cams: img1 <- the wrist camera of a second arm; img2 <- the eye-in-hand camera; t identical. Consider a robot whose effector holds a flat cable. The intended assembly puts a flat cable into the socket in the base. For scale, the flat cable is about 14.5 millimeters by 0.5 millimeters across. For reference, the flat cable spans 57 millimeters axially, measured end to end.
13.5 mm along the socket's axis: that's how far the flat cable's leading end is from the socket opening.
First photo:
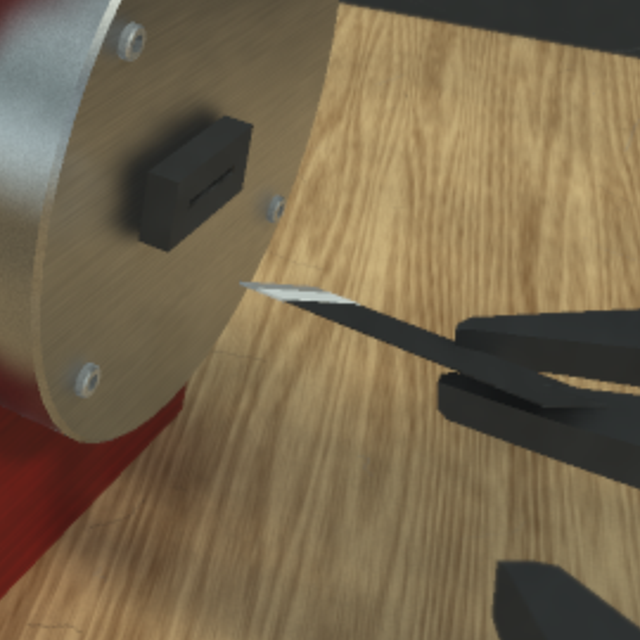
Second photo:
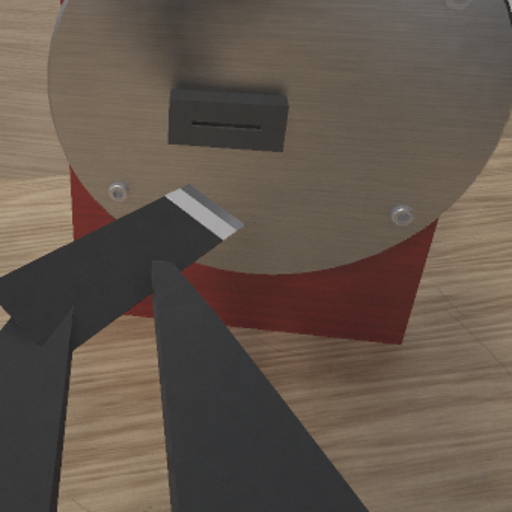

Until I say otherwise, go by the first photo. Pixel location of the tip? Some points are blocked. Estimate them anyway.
[277, 285]
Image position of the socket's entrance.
[212, 186]
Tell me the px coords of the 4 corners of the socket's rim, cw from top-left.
[190, 201], [233, 166], [232, 172], [189, 207]
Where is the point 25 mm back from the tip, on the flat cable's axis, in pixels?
[394, 331]
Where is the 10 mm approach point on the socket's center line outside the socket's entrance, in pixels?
[272, 208]
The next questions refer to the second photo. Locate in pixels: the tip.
[215, 204]
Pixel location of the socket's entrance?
[226, 125]
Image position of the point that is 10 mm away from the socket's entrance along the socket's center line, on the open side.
[227, 150]
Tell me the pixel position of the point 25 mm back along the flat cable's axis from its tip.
[151, 242]
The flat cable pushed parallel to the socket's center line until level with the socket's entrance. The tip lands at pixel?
[215, 167]
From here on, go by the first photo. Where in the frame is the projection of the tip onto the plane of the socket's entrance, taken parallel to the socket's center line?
[197, 254]
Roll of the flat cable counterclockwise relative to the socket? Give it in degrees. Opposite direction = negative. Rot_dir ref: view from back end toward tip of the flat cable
-19
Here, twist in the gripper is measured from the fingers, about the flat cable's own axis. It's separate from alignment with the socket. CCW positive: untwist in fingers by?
+25°
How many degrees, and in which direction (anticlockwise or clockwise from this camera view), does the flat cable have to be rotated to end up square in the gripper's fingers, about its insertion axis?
25°, anticlockwise
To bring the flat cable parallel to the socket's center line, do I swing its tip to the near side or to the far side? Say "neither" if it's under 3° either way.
near side
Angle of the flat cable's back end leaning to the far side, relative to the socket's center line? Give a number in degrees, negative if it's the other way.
-32
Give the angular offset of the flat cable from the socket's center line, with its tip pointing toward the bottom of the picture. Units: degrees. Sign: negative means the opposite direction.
0
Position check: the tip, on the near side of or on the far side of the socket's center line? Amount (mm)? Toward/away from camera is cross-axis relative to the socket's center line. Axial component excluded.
4.3 mm to the far side
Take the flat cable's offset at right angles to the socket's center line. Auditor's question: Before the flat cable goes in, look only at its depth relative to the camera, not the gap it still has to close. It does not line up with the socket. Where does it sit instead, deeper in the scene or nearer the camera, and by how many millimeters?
Deeper in the scene, 4.3 mm
